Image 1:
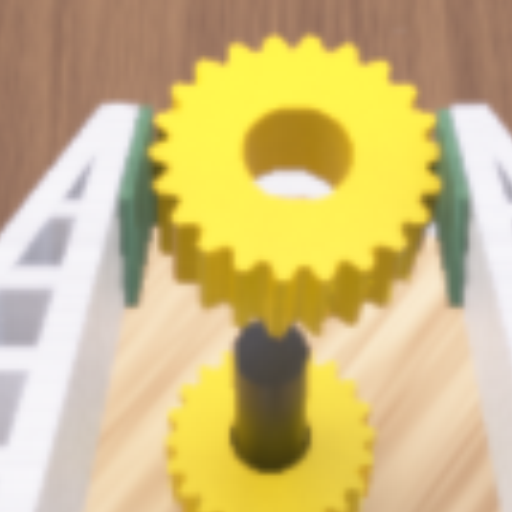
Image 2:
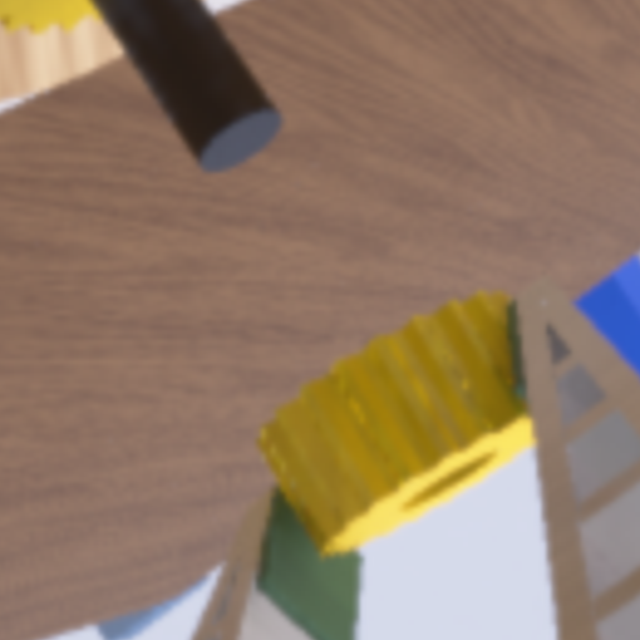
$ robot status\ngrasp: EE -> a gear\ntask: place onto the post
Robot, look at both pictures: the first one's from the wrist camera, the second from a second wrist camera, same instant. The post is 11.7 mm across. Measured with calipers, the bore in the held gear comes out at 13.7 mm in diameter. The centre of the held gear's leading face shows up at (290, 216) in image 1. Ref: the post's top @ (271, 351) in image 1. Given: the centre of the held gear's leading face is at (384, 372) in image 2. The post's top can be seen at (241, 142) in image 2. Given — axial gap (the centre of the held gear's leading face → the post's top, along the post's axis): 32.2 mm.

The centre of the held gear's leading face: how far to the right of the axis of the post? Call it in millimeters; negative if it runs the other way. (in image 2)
-1.2
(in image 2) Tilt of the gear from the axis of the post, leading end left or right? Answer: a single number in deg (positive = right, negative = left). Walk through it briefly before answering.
Leading end at (384, 372)
10 mm back along its center line: (426, 442)
If it were straight, that would be at (429, 440)
The difference has a component of 4.2 px left
At about 8.33 px/mm, that's 4.2 / 8.33 = 0.5 mm
Its back end leans asin(0.5 / 10) = 3° that way, so its leading end points right
So: +3
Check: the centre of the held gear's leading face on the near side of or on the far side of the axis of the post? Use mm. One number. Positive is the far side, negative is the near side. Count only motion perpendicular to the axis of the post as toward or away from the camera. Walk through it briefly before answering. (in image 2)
Image 2: leading end at (384, 372), post at (241, 142)
Image 1: leading end at (290, 216), post at (271, 351)
Let g be the gap along the axis, d the offset away from image 2's camera, and s the offset to the right in image 2
s ≈ -1.2 mm
In image 2 it looks 31.5 mm out along the axis: 0.93 g + 0.37 d = 31.5
In image 1 it looks 17.7 mm out along the axis: 0.45 g + 0.85 d + 0.26 s = 17.7
Solving: g = 32.2 mm, d = 4.1 mm
So: +4.1
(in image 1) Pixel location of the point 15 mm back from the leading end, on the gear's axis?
(297, 153)
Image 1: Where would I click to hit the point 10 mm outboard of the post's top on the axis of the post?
(271, 320)
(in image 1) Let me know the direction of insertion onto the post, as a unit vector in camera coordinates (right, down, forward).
[-0.02, 0.53, 0.85]
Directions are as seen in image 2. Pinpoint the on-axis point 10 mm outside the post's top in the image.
(286, 209)
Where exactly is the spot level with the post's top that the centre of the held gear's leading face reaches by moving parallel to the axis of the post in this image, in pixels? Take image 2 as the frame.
(241, 158)
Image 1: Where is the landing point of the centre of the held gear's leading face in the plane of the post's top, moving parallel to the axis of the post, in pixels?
(287, 329)
